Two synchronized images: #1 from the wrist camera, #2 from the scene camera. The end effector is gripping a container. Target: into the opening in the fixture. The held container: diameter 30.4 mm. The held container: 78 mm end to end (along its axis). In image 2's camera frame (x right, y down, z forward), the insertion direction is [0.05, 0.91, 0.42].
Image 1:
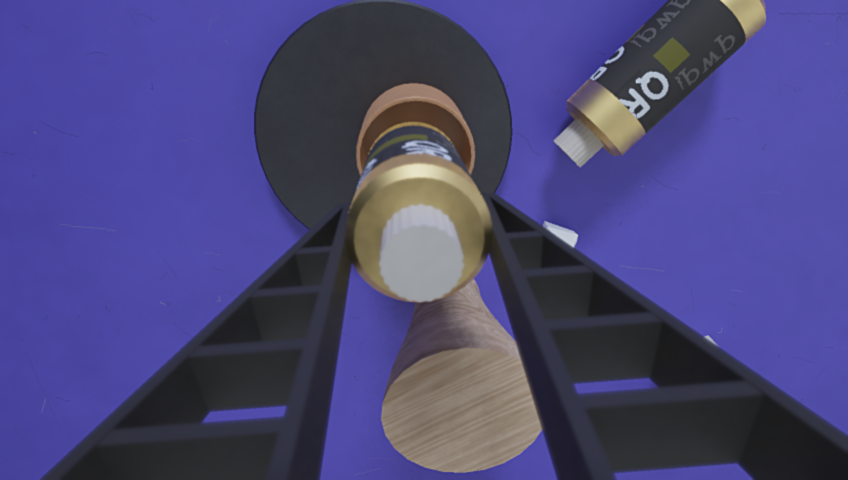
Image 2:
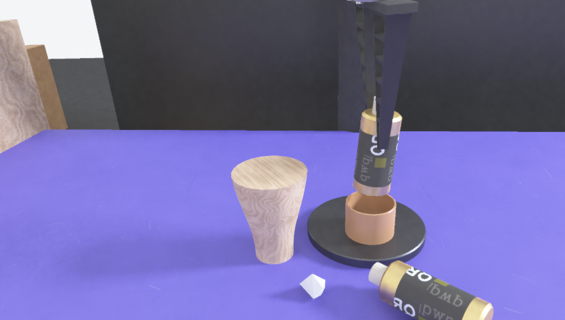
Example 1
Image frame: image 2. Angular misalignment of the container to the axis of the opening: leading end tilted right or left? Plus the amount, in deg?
Left, 5°
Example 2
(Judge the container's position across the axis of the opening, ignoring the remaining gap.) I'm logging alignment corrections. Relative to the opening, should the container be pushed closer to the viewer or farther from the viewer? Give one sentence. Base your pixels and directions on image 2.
It should be pushed closer to the viewer.
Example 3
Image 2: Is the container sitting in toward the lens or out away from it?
out
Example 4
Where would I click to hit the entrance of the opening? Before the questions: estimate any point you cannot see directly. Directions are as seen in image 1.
(415, 157)
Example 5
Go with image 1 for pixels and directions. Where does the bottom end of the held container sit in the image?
(413, 168)
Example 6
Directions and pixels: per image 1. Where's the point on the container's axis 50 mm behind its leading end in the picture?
(417, 215)
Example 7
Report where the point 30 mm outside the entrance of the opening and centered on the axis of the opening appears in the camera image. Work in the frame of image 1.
(418, 187)
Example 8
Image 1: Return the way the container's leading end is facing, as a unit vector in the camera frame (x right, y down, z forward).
[-0.04, -0.36, 0.93]
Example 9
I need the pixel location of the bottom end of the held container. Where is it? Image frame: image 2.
(370, 189)
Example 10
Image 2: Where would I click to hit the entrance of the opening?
(370, 201)
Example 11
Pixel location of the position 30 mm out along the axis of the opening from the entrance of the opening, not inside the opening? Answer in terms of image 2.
(372, 169)
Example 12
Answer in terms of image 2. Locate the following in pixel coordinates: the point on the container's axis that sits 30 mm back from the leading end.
(375, 156)
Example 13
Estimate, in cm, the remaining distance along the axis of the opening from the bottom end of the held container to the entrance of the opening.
1.14 cm
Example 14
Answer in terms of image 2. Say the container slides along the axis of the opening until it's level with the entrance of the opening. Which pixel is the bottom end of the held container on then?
(370, 201)
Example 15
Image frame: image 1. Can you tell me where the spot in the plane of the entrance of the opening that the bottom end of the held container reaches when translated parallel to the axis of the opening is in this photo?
(412, 158)
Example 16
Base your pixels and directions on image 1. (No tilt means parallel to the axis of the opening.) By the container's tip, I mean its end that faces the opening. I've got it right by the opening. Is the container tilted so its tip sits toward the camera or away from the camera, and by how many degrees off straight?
Tip away from the camera, 5°
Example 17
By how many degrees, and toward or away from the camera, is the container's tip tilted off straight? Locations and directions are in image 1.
5 degrees, away from the camera.
